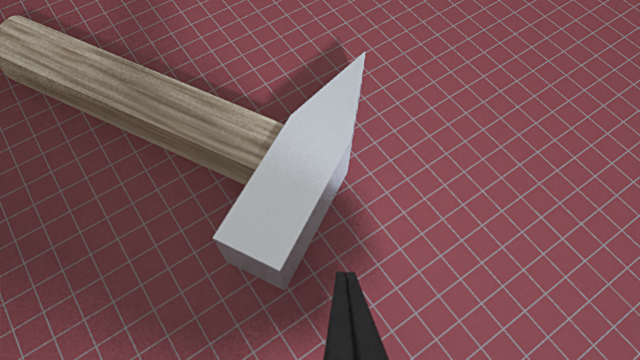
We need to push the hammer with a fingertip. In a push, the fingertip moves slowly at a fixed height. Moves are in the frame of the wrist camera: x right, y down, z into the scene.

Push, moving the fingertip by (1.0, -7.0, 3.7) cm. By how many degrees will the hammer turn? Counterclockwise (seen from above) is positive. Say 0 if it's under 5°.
0
